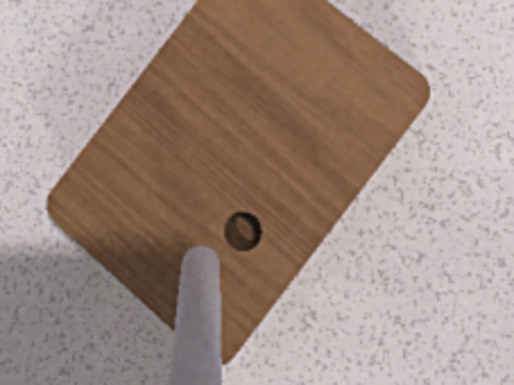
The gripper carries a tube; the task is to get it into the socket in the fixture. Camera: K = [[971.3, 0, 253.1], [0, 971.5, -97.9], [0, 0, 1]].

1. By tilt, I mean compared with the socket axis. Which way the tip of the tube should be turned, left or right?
It should be turned to the right.
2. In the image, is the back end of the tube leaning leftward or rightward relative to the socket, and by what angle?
Rightward, 12°
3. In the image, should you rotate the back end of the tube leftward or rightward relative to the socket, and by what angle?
Leftward, 12°
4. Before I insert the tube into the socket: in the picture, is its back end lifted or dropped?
Dropped
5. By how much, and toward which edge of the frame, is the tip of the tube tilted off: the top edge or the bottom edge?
6° toward the top edge
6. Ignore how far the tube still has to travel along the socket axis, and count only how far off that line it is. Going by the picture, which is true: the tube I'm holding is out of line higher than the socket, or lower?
lower
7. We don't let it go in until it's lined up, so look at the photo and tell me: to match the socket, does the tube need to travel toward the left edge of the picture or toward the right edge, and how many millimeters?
Toward the right edge, 9.8 mm
